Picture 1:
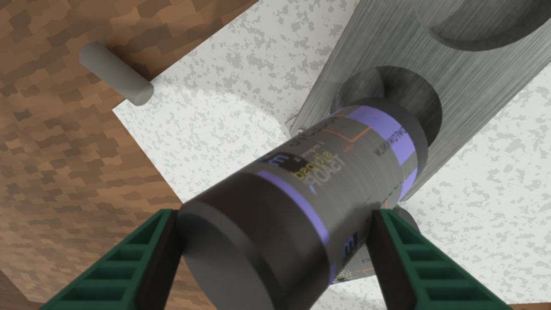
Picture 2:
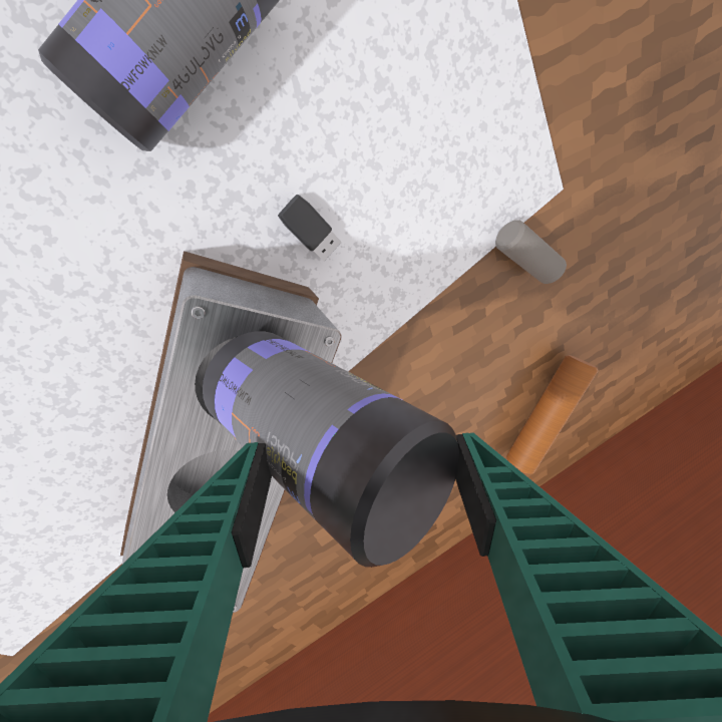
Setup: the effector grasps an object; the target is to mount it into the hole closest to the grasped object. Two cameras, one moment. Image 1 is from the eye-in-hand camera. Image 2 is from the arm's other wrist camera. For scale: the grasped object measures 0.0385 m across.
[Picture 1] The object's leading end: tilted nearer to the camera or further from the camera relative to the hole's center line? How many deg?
nearer, 1°

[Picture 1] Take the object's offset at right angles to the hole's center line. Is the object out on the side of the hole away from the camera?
Yes
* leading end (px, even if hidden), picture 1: (378, 142)
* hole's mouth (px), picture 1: (382, 119)
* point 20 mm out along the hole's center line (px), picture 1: (377, 142)
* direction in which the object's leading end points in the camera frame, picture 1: [0.66, -0.41, 0.63]
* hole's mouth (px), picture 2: (252, 383)
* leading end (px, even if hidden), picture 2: (251, 378)
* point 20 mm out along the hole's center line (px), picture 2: (259, 409)
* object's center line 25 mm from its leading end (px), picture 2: (287, 404)
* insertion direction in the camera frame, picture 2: [-0.37, -0.43, 0.82]
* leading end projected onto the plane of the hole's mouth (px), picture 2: (248, 369)
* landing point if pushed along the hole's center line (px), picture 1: (380, 134)

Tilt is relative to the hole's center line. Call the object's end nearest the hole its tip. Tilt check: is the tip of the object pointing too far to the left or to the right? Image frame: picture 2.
left

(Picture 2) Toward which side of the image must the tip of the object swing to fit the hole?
Right
